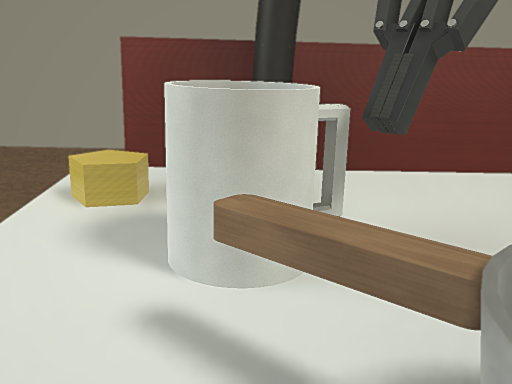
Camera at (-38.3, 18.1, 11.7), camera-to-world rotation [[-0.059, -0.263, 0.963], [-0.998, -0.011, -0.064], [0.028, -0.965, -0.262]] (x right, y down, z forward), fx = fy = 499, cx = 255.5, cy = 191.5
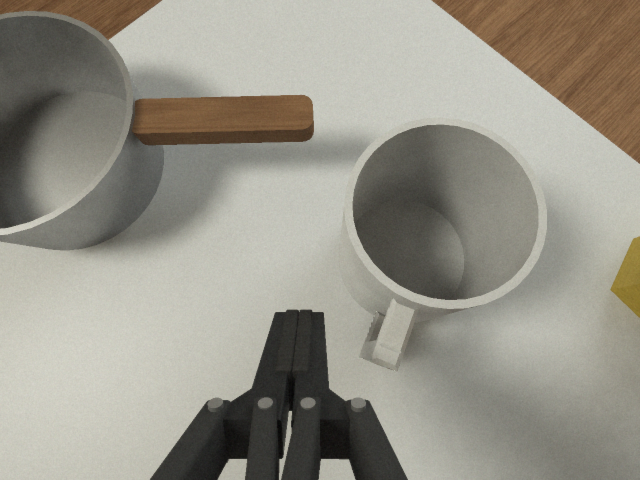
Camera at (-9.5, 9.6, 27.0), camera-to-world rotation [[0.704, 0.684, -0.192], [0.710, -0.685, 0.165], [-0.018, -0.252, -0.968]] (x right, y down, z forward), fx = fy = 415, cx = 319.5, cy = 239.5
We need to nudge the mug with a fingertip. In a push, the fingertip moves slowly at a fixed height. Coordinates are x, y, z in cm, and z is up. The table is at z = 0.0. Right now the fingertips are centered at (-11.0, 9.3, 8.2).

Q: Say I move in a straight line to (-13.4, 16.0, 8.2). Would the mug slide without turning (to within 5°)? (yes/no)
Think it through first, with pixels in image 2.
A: The push goes from (299, 327) to (365, 190).
In image 2, it goes mostly up.
The center of mass is at (412, 251). Projected to the push's height, it's at (429, 232).
The push's line passes left of the center of mass.
Pushing up, left of the center of mass, turns it clockwise.
Answer: no
